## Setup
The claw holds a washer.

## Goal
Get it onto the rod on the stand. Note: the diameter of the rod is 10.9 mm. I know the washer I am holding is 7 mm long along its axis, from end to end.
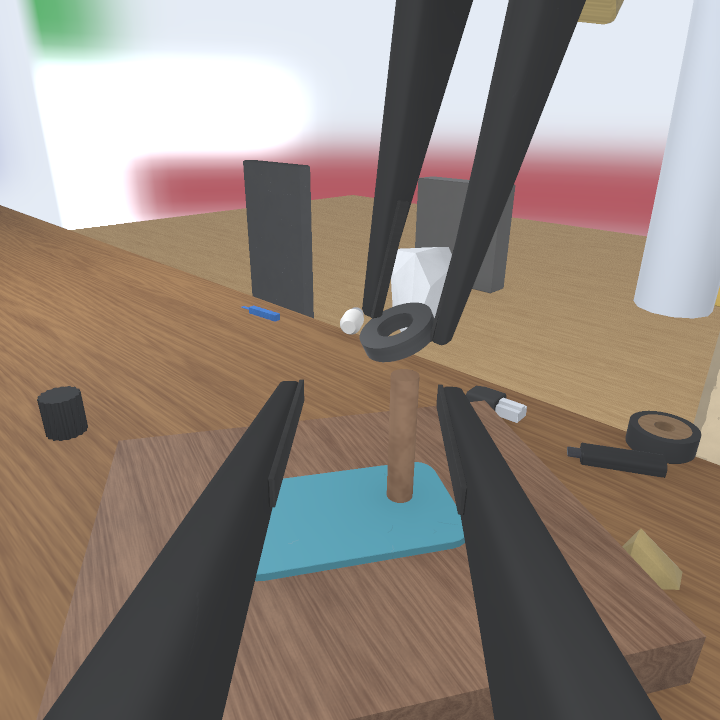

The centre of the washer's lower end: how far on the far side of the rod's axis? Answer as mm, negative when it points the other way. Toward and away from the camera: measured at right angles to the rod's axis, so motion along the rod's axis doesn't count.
0.5
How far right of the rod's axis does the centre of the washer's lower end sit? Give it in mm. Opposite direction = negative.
-2.0
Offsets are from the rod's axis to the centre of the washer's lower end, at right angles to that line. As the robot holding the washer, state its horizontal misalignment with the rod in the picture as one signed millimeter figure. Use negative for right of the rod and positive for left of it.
+2.0 mm
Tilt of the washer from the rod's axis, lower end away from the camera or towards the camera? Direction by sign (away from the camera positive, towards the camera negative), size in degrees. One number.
11.1
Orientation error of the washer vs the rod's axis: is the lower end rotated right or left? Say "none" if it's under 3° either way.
Right
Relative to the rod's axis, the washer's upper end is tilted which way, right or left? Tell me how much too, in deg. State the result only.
Left, 22.6°
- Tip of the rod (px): [405, 375]
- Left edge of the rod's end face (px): [390, 374]
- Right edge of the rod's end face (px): [419, 375]
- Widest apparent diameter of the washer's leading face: 76 px
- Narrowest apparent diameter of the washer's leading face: 38 px
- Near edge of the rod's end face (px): [404, 381]
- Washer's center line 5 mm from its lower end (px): [396, 327]
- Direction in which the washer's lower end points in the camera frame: [0.39, 0.78, 0.49]
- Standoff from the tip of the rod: 14.6 mm
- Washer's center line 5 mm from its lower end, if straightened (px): [401, 326]
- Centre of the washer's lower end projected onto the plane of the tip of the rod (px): [399, 374]
